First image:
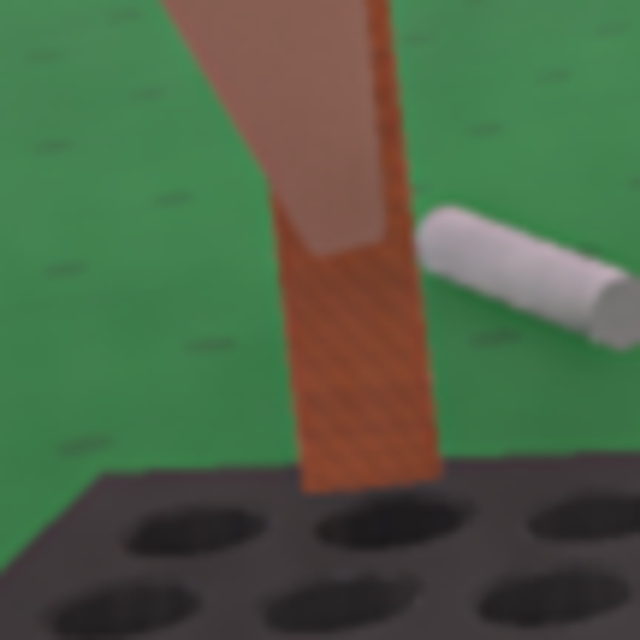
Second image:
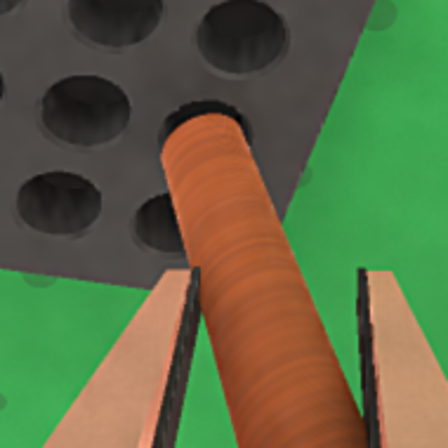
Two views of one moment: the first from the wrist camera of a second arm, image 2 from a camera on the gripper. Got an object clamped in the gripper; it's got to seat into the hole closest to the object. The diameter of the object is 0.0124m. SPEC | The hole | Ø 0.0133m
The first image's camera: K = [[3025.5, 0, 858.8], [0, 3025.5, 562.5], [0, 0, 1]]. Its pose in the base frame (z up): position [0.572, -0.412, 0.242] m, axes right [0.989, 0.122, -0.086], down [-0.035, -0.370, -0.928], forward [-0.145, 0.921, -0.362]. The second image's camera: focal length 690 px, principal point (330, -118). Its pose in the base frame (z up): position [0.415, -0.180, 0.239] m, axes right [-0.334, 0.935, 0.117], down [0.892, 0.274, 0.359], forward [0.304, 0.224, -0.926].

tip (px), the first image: (373, 483)
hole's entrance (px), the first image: (396, 520)
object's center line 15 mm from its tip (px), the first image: (354, 317)
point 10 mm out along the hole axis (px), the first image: (380, 416)
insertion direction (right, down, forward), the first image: [0.09, 0.93, 0.36]
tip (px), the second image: (203, 147)
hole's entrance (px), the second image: (206, 137)
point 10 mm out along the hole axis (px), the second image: (202, 186)
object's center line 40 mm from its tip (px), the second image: (295, 417)
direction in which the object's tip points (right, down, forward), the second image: [-0.39, -0.38, 0.84]
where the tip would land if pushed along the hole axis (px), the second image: (204, 130)
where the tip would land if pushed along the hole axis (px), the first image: (379, 523)
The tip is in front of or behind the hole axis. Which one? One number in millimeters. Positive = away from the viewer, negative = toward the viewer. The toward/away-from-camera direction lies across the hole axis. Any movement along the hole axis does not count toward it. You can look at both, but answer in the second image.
-1.5
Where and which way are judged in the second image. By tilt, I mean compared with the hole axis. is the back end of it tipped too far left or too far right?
right
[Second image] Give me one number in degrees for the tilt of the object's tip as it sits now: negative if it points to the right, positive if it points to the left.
+16.7°
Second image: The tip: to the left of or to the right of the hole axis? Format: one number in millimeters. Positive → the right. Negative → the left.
-0.4
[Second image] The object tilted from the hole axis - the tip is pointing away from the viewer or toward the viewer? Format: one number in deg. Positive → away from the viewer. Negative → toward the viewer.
-0.7
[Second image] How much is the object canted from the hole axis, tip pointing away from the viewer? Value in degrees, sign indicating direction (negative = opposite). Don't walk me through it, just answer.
-0.7
